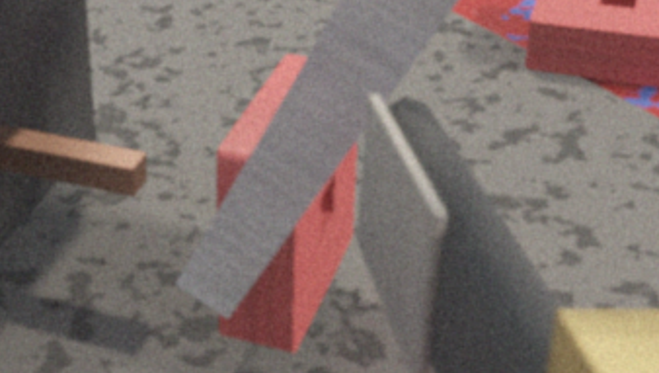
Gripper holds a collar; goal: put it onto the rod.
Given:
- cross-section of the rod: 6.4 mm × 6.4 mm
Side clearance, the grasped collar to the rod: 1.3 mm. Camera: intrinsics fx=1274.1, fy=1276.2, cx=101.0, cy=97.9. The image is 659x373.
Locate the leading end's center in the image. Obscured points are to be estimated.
[254, 191]

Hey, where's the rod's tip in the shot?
[139, 174]

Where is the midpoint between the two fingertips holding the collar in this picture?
[251, 221]

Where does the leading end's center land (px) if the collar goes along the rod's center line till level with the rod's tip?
[140, 168]

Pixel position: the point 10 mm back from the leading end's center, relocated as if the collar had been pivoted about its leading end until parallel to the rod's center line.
[306, 201]

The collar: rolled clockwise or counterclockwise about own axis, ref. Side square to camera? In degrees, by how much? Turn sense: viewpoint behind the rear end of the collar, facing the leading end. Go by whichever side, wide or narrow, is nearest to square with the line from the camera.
Counterclockwise, 34°

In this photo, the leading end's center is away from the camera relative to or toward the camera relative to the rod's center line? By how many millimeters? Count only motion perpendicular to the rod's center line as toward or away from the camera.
Toward, 0.5 mm
